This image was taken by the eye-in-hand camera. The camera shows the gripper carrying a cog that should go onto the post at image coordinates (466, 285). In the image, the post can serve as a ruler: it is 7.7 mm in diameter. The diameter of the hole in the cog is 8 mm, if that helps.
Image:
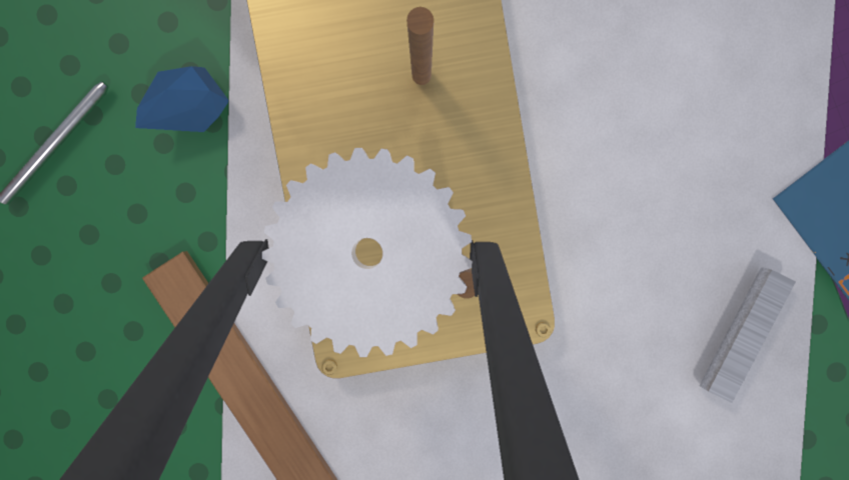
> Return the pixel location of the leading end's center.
(370,251)

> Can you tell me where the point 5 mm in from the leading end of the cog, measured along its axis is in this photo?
(368,252)

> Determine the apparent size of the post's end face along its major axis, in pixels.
27

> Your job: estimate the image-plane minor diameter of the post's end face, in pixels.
26

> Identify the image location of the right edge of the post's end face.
(480,285)

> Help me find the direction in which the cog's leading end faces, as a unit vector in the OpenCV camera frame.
[0.00, -0.05, 1.00]

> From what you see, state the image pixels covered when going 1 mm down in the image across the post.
3.4

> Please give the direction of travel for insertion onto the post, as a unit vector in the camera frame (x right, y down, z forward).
[0.00, -0.05, 1.00]

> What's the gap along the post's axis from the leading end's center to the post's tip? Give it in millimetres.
Unclear from nearly end-on: roughly 0 to 14 mm. A side view would help.

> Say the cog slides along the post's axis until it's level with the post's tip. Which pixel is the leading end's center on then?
(373,248)

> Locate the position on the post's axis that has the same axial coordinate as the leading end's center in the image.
(469,290)

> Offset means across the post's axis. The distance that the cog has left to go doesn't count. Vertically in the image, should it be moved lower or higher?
Lower

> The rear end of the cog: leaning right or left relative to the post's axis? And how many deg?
0°

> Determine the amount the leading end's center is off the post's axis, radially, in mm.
28.8
